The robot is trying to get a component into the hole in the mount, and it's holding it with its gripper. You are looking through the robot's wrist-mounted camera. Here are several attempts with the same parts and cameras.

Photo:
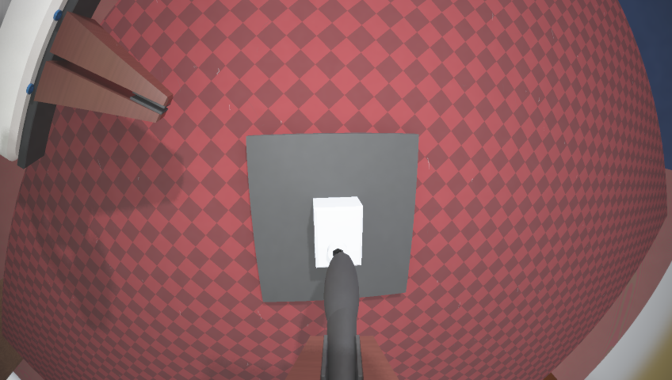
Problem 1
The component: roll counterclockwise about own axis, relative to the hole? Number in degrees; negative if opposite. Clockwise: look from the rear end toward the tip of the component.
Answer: -23
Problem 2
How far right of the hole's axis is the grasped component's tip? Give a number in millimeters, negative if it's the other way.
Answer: 1
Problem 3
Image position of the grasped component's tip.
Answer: (341, 255)
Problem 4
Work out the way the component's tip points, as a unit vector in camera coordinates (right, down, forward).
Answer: [0.00, -0.24, 0.97]

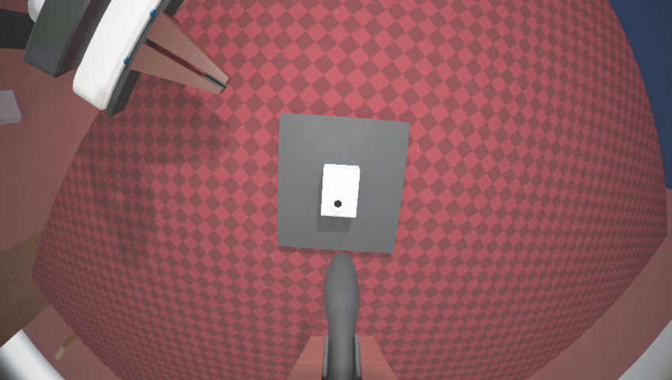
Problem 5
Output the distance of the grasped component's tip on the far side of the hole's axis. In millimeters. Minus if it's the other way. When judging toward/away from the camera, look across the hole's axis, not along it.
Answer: 9
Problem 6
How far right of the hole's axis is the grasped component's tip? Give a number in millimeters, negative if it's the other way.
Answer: 2
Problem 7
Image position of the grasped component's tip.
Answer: (341, 255)
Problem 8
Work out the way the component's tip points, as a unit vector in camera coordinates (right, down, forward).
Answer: [0.00, -0.24, 0.97]

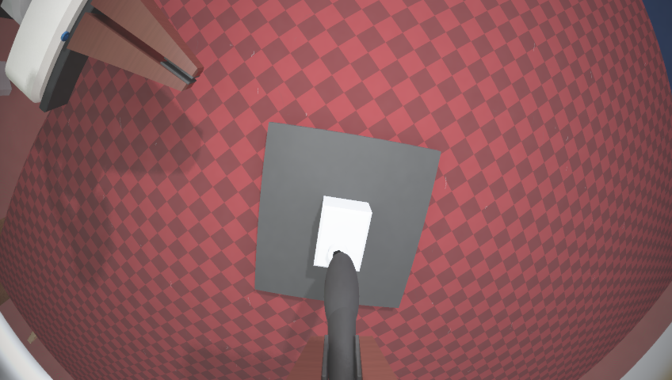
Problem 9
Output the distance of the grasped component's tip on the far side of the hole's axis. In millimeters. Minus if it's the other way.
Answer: 0
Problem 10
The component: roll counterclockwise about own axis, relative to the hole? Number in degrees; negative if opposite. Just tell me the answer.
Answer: -5
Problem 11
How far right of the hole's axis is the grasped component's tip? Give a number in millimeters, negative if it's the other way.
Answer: 2
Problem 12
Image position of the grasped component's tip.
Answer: (341, 255)
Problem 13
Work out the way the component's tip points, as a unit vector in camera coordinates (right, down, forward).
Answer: [0.00, -0.24, 0.97]

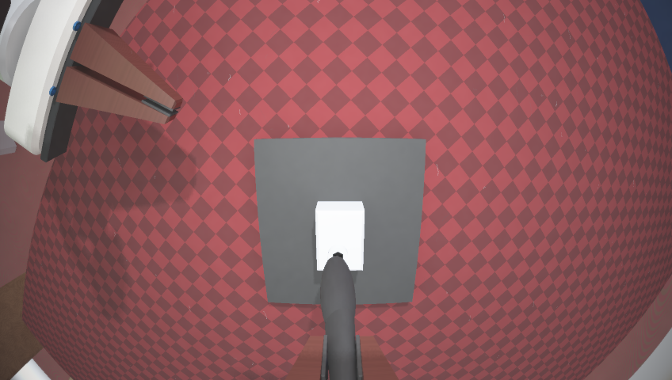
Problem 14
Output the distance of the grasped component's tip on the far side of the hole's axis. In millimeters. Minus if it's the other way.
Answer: 1
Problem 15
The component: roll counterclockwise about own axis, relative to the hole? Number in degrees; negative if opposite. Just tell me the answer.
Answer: -22
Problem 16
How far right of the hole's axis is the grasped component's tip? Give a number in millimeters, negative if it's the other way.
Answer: -1
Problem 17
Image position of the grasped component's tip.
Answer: (335, 259)
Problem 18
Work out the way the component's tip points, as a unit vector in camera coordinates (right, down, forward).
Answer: [-0.04, -0.21, 0.98]

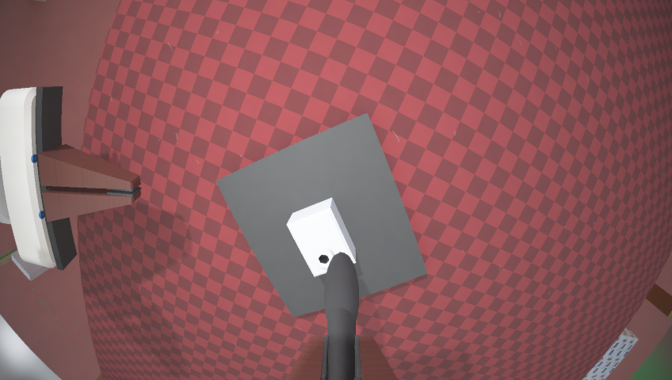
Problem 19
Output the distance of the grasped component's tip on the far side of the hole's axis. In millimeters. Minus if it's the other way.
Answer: -5
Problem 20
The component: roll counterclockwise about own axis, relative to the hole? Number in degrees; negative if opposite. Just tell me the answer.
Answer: -7
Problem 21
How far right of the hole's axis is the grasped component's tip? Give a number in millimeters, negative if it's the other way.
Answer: 9
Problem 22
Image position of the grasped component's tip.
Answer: (341, 255)
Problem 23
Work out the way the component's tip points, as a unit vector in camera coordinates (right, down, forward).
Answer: [0.00, -0.24, 0.97]

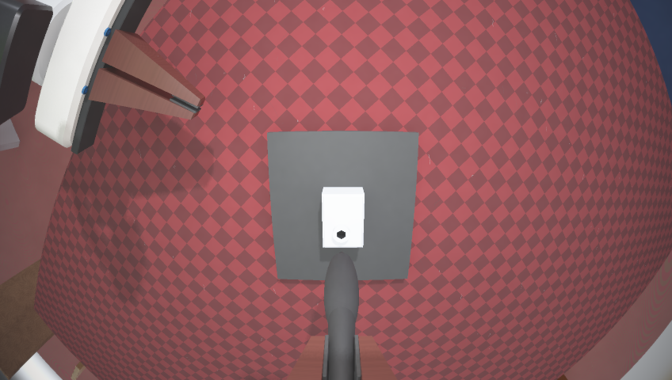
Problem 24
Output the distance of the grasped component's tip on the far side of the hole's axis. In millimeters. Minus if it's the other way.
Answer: 0
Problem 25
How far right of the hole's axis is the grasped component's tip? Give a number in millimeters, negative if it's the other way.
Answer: 0
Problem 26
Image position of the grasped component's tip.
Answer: (341, 255)
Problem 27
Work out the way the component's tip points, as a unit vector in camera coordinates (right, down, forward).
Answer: [0.00, -0.24, 0.97]

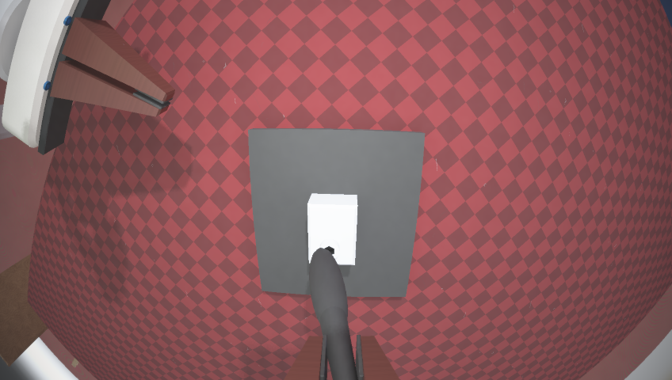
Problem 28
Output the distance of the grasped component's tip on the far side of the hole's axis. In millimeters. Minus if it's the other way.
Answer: -1
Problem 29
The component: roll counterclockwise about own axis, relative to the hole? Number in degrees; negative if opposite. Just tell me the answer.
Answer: 4
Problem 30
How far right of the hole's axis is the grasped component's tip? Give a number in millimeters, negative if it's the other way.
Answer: -4
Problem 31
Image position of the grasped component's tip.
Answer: (320, 251)
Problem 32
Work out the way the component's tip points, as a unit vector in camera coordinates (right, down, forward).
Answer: [-0.15, -0.28, 0.95]

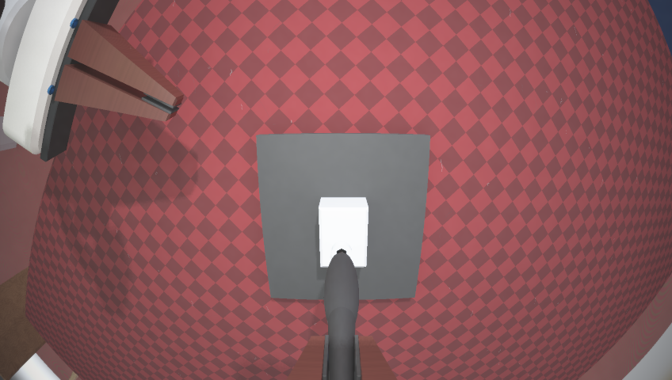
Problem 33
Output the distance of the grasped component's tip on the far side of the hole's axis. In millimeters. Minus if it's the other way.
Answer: 0
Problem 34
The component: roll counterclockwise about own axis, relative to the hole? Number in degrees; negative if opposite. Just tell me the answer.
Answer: 0
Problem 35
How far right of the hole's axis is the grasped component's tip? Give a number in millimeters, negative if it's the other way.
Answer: 0
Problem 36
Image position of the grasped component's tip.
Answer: (341, 255)
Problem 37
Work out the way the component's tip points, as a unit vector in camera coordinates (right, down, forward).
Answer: [0.00, -0.24, 0.97]
